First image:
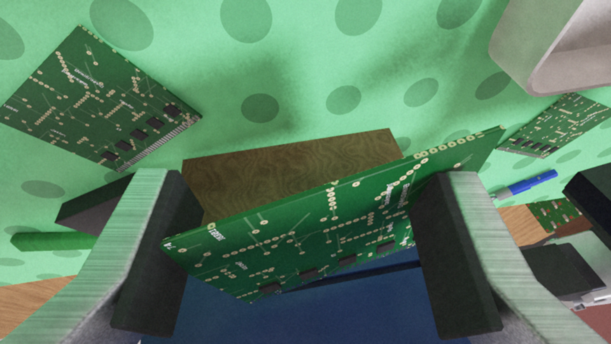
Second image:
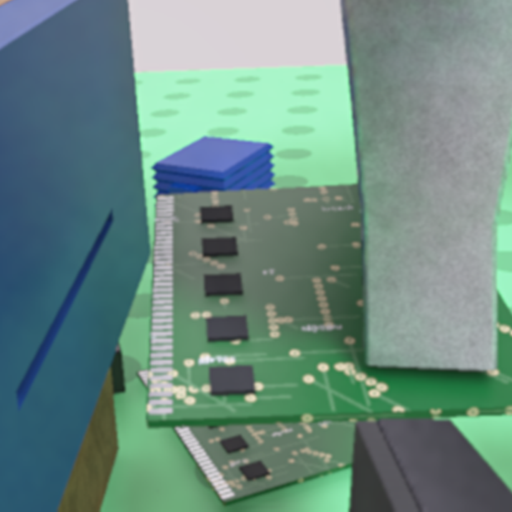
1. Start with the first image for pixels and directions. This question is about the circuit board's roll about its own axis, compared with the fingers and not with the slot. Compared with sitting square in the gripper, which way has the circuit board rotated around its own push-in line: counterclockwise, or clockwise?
It has rotated counterclockwise, by 16.8 degrees.
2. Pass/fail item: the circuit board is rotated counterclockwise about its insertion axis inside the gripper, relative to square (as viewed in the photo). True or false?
True
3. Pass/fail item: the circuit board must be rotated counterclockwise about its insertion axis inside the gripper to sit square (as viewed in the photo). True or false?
False
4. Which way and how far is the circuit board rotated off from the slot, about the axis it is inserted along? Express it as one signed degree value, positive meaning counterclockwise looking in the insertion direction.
+6.6°
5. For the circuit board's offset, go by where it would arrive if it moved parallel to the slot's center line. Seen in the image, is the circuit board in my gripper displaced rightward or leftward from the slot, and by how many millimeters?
Rightward, 1 mm
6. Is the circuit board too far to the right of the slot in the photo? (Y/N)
Y
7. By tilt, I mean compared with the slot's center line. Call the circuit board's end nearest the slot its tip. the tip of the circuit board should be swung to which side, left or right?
left
